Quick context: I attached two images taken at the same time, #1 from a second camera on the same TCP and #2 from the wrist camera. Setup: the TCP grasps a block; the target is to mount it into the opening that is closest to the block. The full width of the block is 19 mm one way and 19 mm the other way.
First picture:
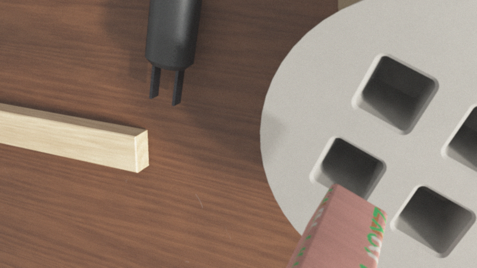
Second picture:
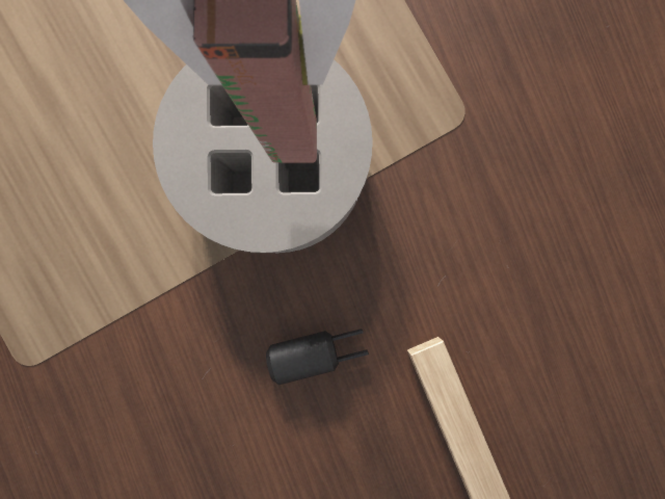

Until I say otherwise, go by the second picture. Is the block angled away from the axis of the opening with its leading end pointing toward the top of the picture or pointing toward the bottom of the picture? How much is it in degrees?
down, 2°
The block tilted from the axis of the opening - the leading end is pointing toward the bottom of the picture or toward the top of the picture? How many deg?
down, 2°
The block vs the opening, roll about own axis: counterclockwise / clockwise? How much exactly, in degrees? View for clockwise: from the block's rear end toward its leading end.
clockwise, 1°
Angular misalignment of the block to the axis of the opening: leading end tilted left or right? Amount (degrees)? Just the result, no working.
right, 1°
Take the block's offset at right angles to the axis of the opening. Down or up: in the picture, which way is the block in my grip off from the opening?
up
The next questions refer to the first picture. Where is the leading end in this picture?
(346, 220)
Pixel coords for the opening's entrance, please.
(346, 172)
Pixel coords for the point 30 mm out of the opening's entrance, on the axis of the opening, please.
(326, 209)
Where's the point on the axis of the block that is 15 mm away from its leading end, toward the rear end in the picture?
(337, 244)
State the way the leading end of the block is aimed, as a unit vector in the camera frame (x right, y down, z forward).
[0.35, -0.31, 0.88]
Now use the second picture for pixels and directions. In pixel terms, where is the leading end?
(293, 140)
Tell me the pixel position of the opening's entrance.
(298, 171)
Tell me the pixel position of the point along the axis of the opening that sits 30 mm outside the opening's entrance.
(292, 155)
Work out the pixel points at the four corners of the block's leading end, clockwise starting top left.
(271, 118), (316, 117), (316, 162), (270, 163)
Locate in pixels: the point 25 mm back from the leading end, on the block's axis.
(285, 116)
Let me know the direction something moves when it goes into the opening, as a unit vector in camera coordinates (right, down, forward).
[0.00, 0.01, 1.00]
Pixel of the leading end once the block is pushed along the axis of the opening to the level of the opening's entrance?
(299, 157)
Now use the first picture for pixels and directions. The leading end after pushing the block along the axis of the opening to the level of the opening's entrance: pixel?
(362, 183)
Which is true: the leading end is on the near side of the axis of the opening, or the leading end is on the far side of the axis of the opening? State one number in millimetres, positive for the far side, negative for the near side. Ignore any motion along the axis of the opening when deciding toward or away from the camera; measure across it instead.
+1.1
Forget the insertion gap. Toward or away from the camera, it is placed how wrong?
Too far away from the camera
